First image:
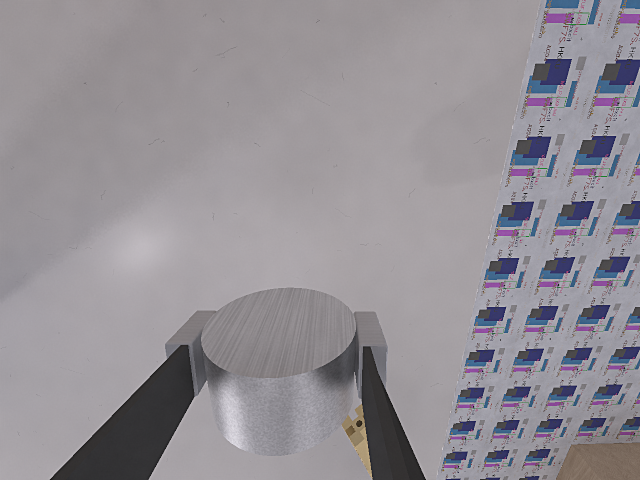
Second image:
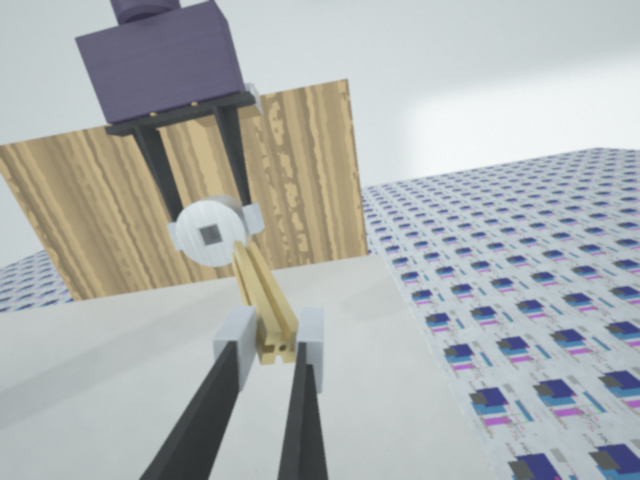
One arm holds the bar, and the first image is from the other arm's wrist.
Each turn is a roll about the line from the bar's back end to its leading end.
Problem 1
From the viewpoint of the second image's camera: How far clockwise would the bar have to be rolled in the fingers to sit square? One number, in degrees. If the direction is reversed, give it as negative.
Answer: -13.8
